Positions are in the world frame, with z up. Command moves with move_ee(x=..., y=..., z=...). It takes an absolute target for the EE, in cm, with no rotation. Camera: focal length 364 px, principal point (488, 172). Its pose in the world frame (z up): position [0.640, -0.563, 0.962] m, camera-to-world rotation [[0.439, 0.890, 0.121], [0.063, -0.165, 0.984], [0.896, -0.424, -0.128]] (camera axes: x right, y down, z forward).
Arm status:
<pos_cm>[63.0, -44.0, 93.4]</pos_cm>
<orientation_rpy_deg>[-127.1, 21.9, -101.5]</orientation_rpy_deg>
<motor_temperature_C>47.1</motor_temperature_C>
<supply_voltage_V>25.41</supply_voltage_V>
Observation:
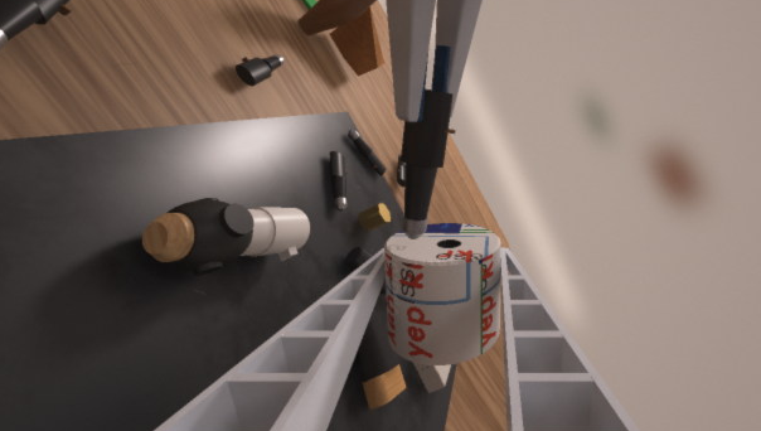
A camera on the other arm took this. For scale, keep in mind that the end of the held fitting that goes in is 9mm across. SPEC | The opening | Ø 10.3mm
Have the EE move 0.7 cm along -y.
move_ee(x=63.0, y=-44.7, z=93.4)
